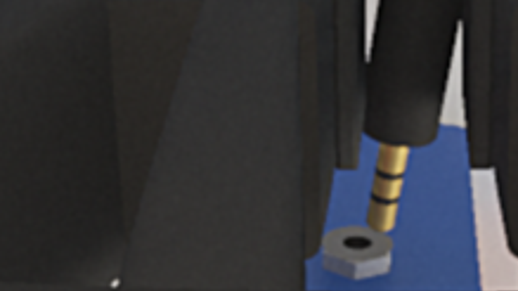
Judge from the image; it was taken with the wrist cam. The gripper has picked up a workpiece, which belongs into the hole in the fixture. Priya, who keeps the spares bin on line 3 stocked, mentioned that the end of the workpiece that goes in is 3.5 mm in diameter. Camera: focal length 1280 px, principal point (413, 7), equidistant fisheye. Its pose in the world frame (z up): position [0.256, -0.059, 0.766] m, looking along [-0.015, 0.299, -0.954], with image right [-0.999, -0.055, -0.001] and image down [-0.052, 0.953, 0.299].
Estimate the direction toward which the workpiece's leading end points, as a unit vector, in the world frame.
[0.11, 0.99, -0.09]
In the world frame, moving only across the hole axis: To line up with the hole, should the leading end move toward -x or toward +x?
+x
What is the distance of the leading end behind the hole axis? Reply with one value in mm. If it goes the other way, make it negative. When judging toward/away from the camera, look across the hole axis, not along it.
0
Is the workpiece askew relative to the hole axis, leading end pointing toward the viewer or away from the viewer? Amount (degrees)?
5 deg away
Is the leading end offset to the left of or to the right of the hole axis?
Right
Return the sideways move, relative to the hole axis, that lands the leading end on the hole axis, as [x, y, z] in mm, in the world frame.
[2.6, 0.0, -0.4]
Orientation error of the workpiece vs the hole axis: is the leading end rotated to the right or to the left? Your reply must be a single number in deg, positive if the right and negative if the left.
-7
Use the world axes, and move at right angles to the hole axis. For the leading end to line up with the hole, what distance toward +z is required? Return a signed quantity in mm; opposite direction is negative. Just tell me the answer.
0
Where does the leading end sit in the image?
(379, 226)
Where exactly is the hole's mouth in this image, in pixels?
(357, 243)
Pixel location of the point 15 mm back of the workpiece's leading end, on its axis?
(398, 120)
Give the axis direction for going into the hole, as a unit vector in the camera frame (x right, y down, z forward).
[-0.05, 0.95, 0.30]
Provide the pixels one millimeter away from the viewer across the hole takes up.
3.8
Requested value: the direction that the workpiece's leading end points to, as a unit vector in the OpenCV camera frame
[-0.17, 0.91, 0.38]
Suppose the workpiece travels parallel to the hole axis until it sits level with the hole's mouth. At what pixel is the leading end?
(378, 245)
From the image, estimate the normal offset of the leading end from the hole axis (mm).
3
